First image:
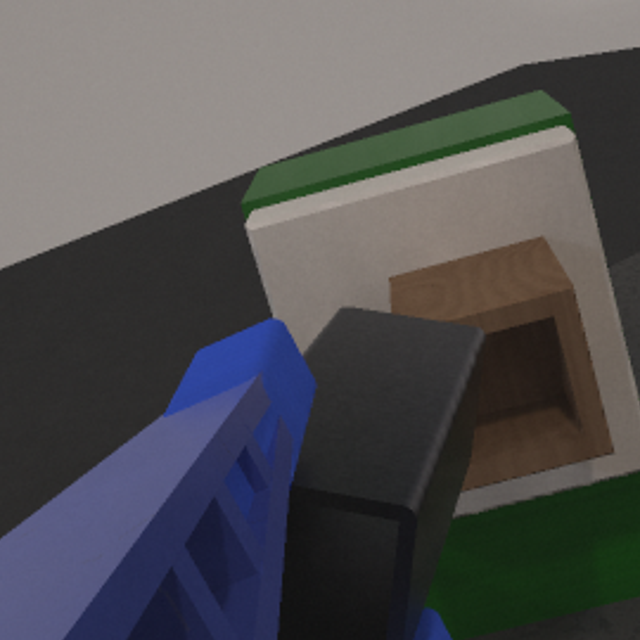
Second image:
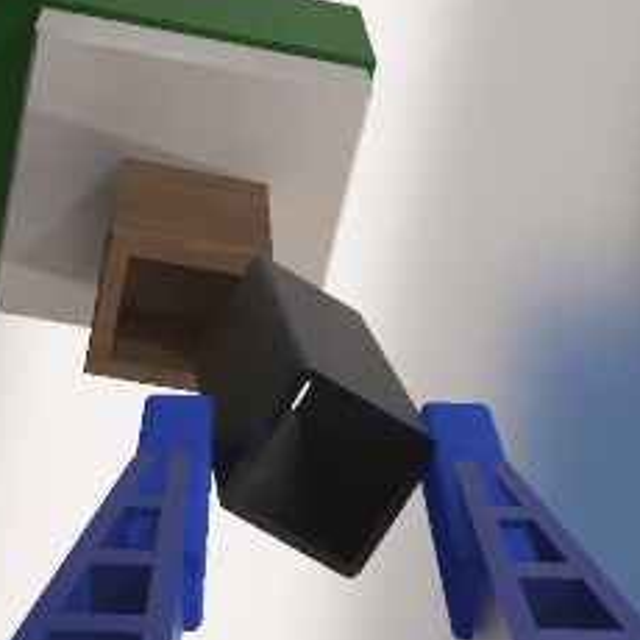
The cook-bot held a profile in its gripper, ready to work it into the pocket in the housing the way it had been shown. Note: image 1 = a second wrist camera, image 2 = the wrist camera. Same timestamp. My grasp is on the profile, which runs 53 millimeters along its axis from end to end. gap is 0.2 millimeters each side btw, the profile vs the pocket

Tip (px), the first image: (403, 388)
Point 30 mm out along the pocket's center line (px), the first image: (529, 474)
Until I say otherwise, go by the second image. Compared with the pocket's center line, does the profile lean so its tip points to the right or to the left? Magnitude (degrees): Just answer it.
Left, 4.6°
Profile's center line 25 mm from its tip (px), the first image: (363, 464)
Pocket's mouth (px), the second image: (176, 318)
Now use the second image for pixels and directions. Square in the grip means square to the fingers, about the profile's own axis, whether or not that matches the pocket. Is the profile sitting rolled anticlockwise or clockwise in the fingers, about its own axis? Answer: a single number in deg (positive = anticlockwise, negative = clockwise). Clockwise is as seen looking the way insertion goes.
-30.8
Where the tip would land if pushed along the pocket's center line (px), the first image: (399, 331)
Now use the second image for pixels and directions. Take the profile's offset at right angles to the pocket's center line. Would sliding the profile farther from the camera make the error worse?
No
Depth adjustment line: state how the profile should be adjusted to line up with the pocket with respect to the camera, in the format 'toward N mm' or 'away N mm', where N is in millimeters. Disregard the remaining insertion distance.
away 9.9 mm
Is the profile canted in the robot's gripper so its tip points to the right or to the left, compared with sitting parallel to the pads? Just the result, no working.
Left
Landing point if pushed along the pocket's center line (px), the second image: (272, 266)
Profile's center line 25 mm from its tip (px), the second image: (298, 393)
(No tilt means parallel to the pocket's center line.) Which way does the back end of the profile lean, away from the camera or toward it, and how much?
Toward the camera, 10.9 degrees.
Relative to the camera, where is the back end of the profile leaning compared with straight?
Toward the camera
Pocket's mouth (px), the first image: (505, 394)
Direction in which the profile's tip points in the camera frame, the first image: [0.21, -0.24, 0.95]
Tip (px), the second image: (277, 337)
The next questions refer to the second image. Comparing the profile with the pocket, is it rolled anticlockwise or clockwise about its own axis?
Clockwise
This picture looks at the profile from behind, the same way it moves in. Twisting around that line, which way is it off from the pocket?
Clockwise.
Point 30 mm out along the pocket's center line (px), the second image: (170, 410)
